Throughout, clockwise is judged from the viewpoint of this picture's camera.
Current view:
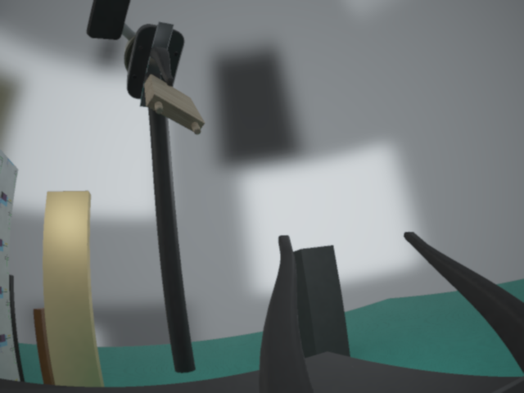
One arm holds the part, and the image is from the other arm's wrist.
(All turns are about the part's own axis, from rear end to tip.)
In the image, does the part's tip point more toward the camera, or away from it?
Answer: toward
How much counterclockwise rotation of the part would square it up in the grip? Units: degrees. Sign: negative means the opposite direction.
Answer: 22
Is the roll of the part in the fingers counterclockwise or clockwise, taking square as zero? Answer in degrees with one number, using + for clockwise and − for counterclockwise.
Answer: 22
